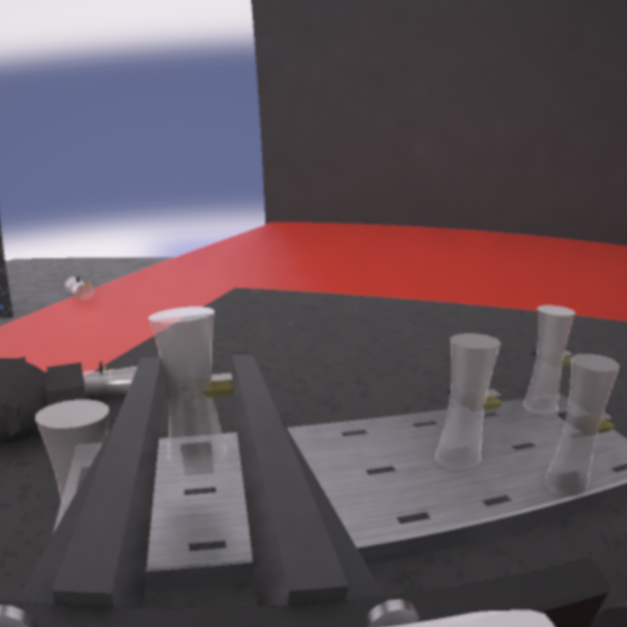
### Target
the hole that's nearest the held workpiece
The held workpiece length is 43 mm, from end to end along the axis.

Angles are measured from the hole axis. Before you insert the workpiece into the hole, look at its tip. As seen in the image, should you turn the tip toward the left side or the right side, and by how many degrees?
The left side, 2.6 degrees

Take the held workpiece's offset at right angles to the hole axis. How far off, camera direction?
2.4 mm too close to the camera.

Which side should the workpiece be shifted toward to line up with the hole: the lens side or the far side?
the far side

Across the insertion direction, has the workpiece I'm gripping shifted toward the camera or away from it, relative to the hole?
It has shifted toward the camera.
